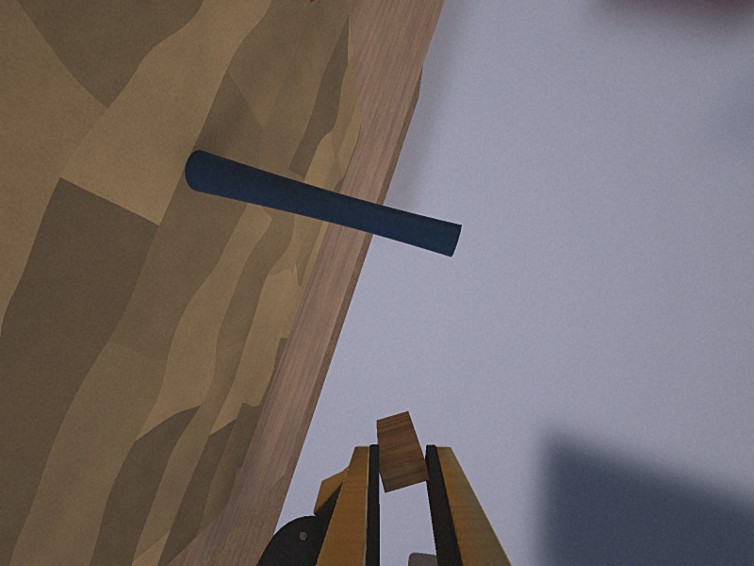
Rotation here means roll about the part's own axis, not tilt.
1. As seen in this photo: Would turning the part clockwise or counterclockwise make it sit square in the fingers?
clockwise

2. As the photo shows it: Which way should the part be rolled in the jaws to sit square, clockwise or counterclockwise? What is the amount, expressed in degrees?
clockwise, 16 deg
